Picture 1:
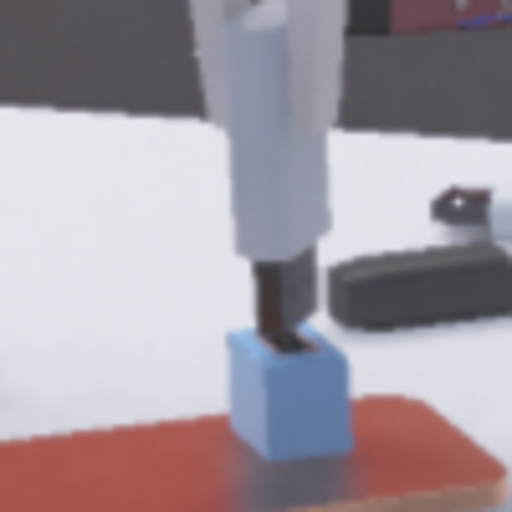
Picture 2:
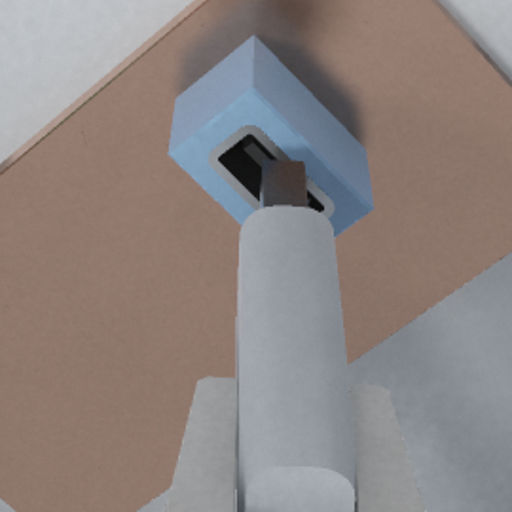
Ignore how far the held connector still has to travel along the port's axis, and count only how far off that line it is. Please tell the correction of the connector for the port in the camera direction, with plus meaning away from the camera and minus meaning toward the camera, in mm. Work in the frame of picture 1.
+1.3 mm
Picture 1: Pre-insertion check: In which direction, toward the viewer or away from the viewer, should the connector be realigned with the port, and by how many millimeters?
Away from the viewer, 1.3 mm
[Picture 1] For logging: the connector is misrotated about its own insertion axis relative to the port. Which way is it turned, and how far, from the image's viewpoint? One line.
clockwise 44 degrees
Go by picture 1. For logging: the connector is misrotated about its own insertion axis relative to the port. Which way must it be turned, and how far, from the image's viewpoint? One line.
counterclockwise 44 degrees
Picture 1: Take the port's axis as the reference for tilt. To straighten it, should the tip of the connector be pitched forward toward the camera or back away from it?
The tip should be pitched forward toward the camera.
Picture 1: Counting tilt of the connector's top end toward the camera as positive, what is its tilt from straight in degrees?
5°
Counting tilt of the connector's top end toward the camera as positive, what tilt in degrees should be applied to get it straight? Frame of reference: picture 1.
-5°
